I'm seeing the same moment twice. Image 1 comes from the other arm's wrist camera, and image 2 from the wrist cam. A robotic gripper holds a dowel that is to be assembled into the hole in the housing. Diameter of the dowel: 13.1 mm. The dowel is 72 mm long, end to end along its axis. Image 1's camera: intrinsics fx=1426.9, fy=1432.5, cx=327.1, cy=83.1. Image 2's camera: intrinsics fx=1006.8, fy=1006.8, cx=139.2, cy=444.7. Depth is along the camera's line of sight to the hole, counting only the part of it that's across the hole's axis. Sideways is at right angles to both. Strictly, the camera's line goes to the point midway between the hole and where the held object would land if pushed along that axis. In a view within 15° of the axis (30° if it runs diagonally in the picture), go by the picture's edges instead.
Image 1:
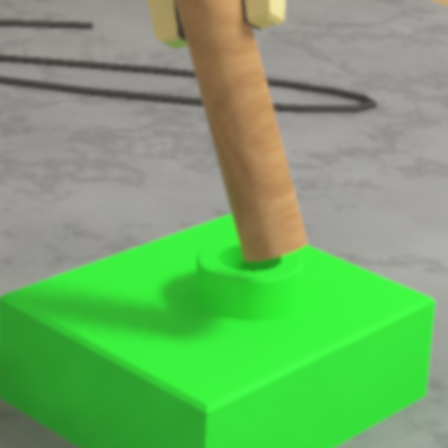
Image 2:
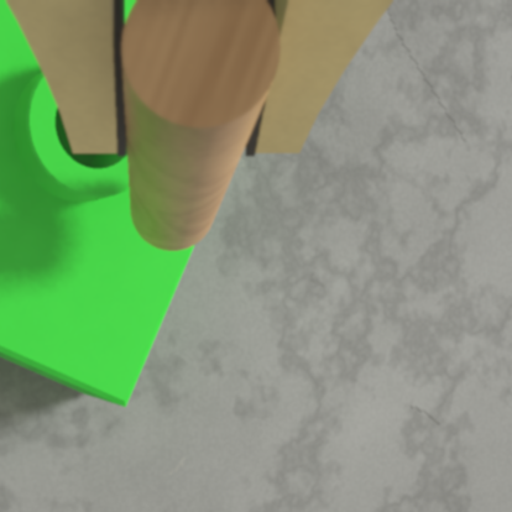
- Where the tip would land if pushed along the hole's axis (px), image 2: [151, 212]
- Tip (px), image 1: [275, 250]
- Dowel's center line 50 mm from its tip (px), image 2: [188, 119]
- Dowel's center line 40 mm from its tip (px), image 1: [224, 52]
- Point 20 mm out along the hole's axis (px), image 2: [141, 103]
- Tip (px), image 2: [172, 208]

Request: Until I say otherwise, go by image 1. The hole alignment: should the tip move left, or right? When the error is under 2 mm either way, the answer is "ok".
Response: Left
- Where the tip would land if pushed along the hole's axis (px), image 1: [272, 291]

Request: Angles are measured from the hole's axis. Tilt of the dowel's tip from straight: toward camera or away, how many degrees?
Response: Toward, 12°

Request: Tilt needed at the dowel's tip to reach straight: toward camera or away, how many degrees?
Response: Away, 12°
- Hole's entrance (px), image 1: [250, 257]

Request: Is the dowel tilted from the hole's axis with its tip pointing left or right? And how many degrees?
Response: Right, 18 degrees

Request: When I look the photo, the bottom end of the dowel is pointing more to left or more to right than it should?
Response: right

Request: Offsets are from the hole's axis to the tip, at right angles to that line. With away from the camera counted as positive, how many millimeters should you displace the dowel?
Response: 15.3 mm

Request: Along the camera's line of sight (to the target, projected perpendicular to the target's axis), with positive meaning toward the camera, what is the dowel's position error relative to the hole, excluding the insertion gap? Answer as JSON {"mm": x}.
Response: {"mm": 15.3}
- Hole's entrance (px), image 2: [96, 124]
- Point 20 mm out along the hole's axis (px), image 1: [255, 167]
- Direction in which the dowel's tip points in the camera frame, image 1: [0.24, 0.97, 0.09]

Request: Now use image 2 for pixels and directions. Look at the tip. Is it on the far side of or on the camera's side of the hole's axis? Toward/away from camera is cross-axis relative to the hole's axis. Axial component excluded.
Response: Far side

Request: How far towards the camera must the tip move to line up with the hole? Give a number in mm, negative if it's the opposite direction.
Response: 4.8
